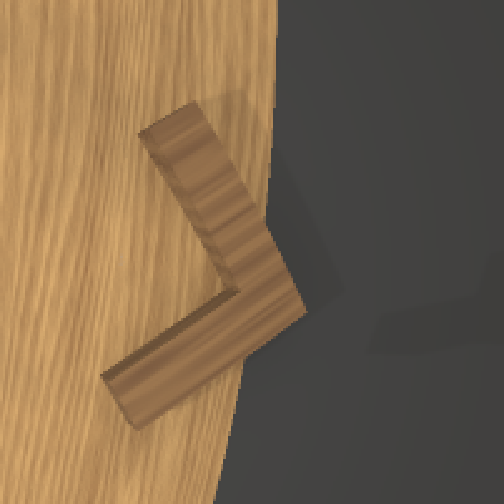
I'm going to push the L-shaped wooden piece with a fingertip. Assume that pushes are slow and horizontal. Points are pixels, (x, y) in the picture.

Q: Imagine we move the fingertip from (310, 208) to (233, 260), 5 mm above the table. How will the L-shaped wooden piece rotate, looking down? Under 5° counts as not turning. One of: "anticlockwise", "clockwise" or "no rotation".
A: no rotation
